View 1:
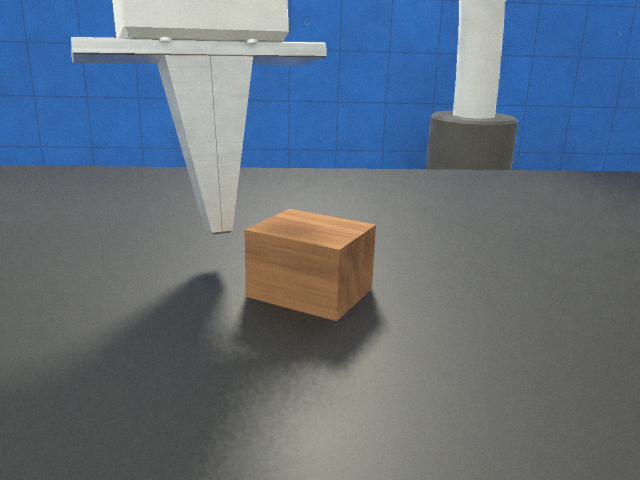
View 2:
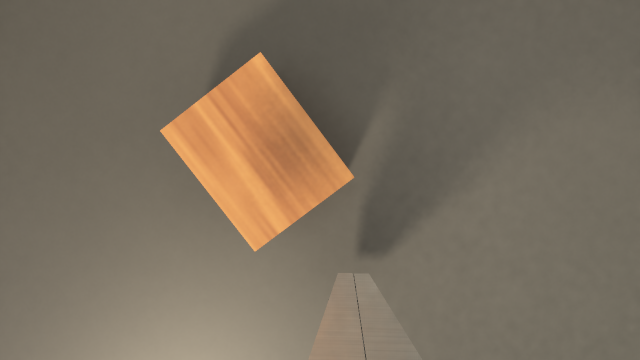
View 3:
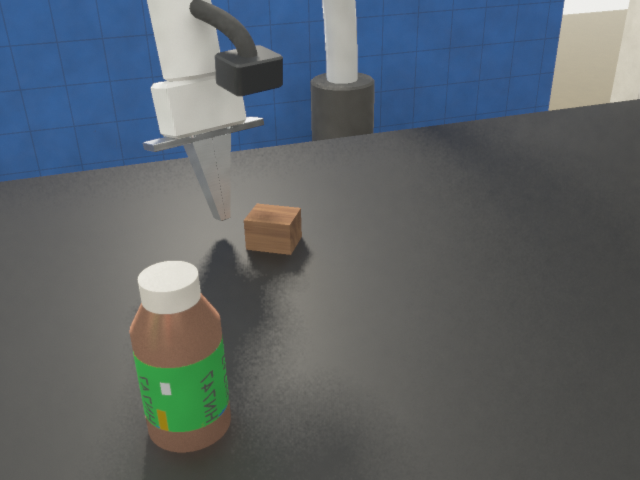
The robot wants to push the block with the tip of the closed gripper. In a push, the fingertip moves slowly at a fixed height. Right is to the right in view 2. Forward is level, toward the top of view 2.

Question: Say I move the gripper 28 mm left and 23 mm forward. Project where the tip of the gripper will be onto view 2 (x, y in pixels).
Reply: (255, 214)

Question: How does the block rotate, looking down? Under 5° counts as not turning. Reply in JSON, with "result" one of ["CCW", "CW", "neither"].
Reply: {"result": "CW"}

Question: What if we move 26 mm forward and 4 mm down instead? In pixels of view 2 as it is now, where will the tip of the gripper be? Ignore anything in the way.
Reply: (351, 201)
